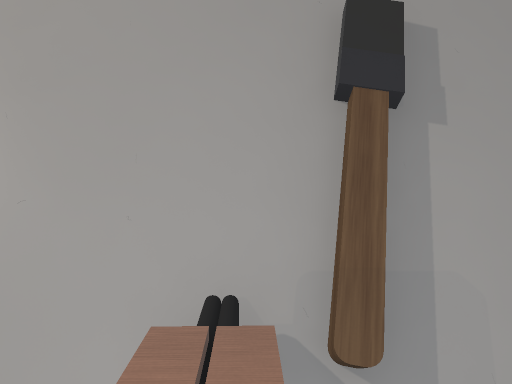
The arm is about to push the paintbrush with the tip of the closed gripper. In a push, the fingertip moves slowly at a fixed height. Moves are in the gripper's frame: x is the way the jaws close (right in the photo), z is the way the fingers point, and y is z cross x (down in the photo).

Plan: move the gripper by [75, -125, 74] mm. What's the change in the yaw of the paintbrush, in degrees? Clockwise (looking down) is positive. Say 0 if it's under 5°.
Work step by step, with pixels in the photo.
The push goes from [221, 321] to [364, 48].
In the photo, it goes mostly up.
The center of mass is at [366, 118].
The push's line passes left of the center of mass.
Pushing up, left of the center of mass, turns it clockwise.
Answer: 12

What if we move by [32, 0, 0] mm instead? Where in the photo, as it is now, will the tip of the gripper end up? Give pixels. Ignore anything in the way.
[304, 320]
